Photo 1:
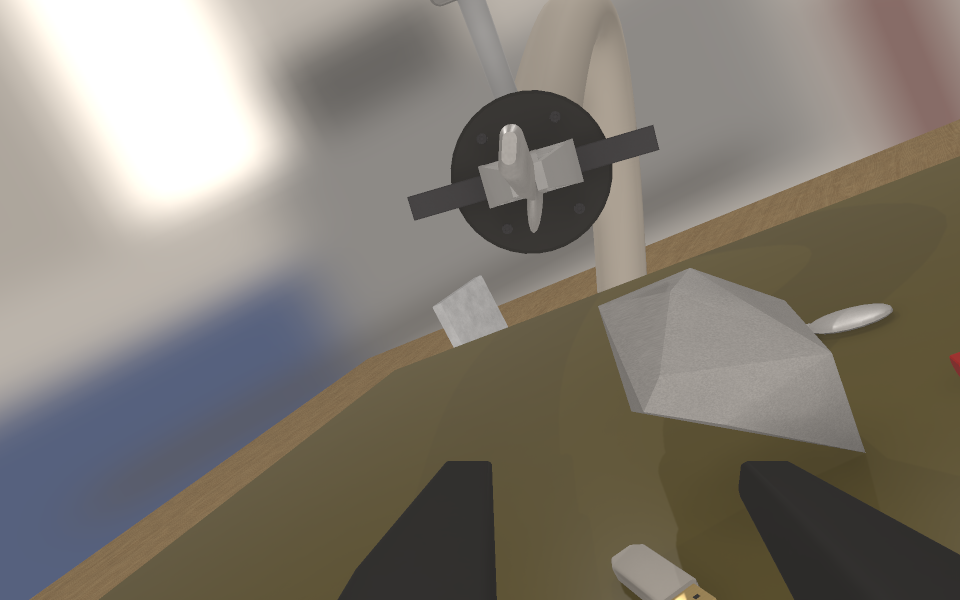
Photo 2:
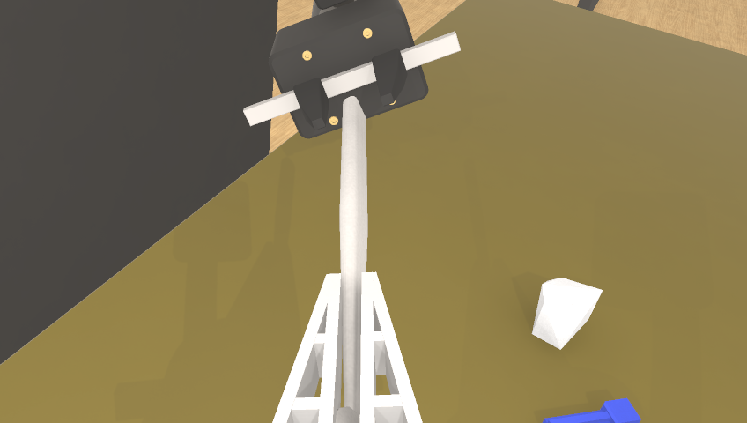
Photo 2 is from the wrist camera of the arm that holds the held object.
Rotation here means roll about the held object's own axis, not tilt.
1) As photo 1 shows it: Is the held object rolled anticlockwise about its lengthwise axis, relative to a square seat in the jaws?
No
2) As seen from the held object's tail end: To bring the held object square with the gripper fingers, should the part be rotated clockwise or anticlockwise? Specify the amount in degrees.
Clockwise, 18 degrees
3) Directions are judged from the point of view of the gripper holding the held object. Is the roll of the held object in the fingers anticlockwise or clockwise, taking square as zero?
Anticlockwise
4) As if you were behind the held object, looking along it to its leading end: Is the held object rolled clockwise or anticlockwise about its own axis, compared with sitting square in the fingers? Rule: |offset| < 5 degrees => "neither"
Anticlockwise
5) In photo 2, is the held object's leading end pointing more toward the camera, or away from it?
Away
